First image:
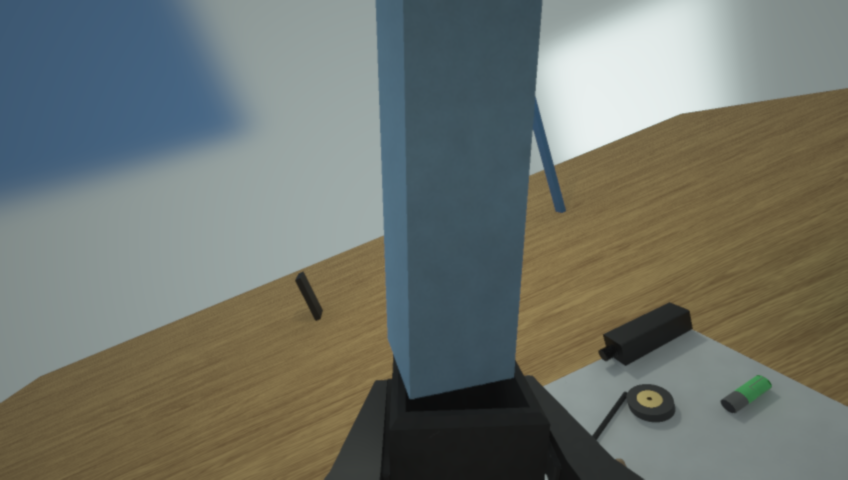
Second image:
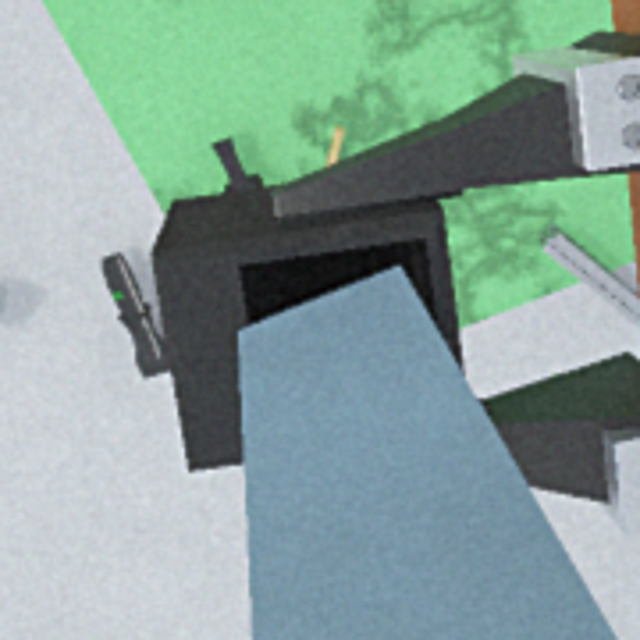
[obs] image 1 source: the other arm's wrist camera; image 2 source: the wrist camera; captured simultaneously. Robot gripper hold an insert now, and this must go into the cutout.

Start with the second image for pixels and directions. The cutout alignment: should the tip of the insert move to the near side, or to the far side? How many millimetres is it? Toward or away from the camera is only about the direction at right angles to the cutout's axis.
4 mm to the near side
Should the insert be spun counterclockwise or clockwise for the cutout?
Clockwise
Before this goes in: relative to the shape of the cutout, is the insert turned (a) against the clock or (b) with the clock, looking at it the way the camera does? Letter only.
a
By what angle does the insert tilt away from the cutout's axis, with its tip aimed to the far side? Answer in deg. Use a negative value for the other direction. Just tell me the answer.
-1
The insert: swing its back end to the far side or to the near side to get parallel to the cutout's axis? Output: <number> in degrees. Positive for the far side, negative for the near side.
-1
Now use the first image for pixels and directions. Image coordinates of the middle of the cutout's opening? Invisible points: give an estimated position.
(458, 372)
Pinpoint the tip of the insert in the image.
(445, 358)
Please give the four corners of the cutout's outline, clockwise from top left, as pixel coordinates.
(404, 345), (497, 342), (530, 407), (405, 411)
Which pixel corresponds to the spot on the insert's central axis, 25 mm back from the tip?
(446, 277)
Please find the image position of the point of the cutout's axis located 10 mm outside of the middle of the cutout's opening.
(459, 341)
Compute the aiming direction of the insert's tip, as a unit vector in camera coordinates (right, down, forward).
[0.00, 0.96, 0.27]
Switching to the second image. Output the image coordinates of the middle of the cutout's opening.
(345, 341)
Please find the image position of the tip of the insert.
(350, 373)
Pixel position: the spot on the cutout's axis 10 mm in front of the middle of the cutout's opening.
(349, 359)
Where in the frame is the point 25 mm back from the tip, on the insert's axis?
(367, 428)
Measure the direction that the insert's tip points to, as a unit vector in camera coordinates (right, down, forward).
[-0.09, -0.19, 0.98]
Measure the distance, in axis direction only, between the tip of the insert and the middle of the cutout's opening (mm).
5
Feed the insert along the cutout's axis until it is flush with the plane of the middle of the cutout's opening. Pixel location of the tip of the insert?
(348, 365)
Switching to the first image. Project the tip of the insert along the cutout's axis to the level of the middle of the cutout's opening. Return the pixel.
(444, 372)
